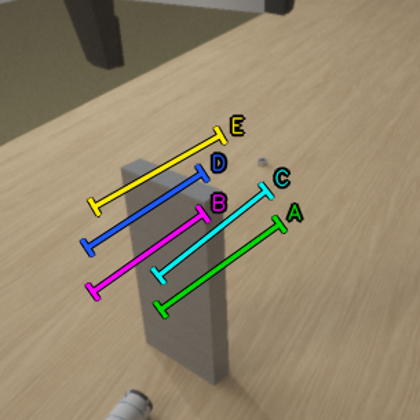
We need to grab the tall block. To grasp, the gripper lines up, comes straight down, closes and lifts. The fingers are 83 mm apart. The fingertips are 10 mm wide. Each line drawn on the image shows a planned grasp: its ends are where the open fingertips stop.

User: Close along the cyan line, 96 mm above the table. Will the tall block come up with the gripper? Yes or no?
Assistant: Yes
